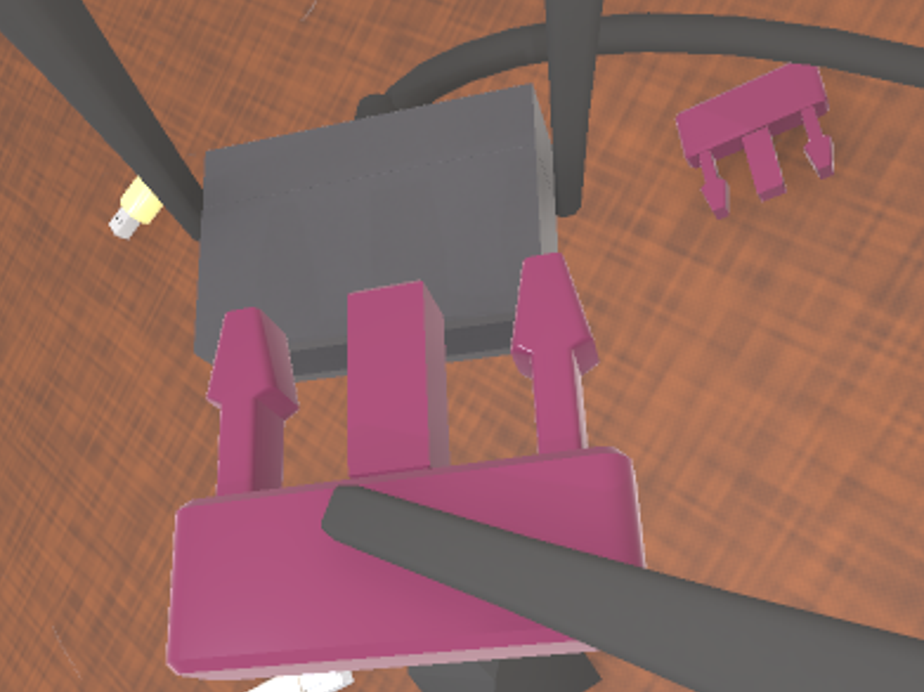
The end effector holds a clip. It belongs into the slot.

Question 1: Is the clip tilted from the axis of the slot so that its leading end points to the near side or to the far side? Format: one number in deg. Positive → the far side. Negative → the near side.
5

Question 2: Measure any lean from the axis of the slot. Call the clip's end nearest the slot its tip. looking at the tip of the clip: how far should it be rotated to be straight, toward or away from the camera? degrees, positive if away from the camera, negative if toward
-5°

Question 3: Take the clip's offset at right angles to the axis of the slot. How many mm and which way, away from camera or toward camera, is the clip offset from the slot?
20.9 mm toward the camera.

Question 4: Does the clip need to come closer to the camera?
No.

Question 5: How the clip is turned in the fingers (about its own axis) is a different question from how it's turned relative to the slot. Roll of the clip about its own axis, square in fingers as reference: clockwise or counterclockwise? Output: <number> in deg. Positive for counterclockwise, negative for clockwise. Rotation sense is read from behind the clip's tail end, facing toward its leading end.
-2

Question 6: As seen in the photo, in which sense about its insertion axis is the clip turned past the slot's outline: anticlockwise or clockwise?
clockwise

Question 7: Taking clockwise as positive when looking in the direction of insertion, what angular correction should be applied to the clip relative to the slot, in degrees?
-2°

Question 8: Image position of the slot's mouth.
(379, 352)

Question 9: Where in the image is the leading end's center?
(396, 301)

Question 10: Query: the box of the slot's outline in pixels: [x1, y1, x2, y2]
[223, 318, 539, 381]

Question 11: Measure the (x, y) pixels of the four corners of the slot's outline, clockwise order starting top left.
(223, 360), (525, 318), (539, 344), (255, 381)

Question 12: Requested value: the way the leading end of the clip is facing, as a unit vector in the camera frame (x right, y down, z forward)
[-0.05, -0.95, 0.32]

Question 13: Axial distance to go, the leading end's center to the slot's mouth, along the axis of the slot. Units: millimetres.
3.2 mm

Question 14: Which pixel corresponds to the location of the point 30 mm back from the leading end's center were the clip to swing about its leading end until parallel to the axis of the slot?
(398, 614)

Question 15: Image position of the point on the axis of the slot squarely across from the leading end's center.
(379, 377)

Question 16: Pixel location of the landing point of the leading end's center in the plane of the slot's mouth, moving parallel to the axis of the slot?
(396, 271)

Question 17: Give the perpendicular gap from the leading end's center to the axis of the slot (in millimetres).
21.0 mm
